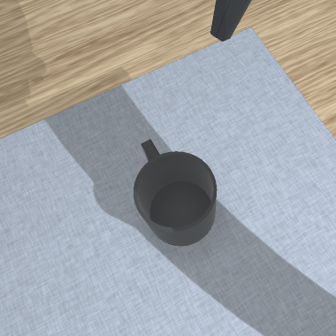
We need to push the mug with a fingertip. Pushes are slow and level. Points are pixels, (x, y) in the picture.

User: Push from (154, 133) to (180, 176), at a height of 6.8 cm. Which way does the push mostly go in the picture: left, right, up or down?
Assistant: down

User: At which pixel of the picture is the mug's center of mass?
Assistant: (176, 199)

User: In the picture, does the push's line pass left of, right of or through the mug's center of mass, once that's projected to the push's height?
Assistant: Right of it

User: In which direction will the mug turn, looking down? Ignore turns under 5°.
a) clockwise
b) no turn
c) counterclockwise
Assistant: a
